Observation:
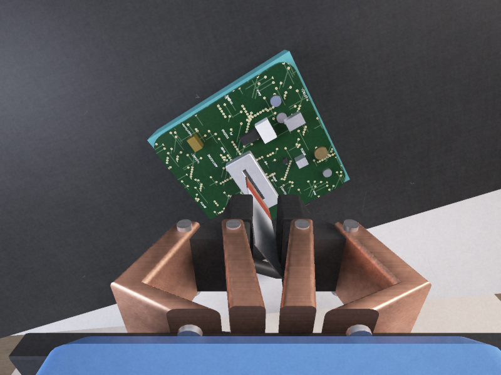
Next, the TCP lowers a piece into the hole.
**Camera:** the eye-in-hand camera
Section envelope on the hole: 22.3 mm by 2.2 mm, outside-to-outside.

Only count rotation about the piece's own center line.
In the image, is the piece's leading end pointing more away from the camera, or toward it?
away
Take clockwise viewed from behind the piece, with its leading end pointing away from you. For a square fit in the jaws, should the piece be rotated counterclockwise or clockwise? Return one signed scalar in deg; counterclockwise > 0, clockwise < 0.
-30.0
